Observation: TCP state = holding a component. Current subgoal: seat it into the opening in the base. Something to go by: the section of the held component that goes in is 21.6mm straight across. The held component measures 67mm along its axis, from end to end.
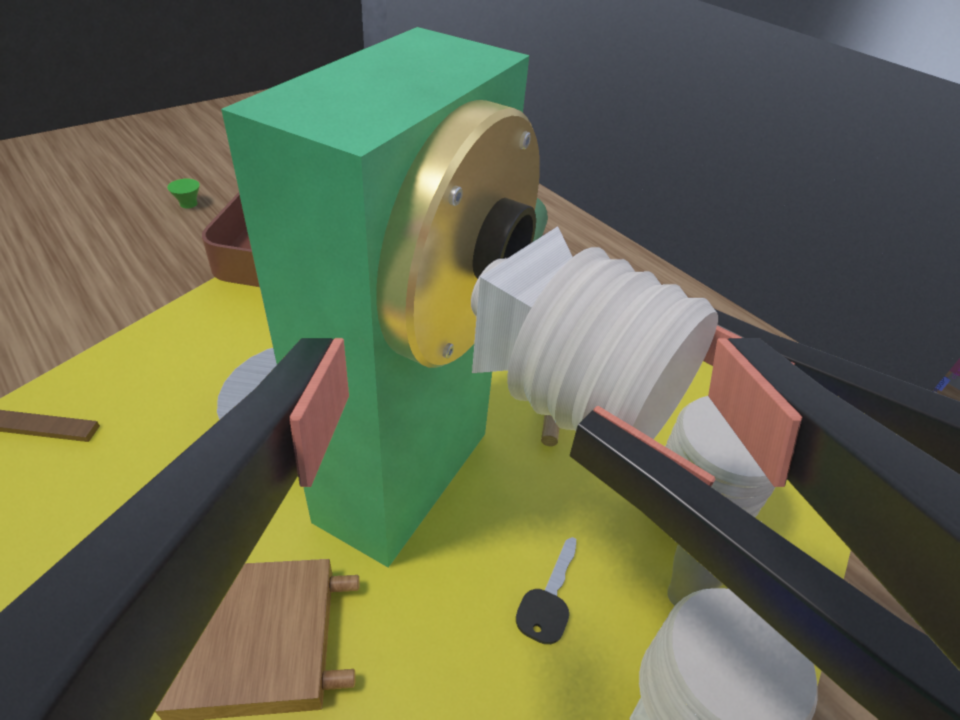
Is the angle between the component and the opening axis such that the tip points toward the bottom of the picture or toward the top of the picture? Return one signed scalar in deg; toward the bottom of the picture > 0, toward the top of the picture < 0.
-7
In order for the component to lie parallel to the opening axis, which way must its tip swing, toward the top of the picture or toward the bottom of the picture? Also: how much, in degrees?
7° down
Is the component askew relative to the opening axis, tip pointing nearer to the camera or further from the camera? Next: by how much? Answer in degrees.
9° further
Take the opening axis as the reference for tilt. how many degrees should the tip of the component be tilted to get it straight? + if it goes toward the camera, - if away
+9°
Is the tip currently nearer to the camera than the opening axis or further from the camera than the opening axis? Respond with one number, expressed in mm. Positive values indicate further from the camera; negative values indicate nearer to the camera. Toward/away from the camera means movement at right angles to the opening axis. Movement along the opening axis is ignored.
-18.3
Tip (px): (491, 287)
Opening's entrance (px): (517, 248)
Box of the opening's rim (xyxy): [501, 214, 533, 280]
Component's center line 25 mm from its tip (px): (552, 321)
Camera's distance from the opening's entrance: 22.6 cm
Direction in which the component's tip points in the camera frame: [-0.76, -0.48, 0.43]
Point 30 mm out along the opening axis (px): (596, 276)
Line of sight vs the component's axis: 62°
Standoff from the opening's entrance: 2.2 mm
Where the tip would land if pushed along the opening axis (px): (485, 285)
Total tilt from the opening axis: 11°
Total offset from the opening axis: 24.1 mm
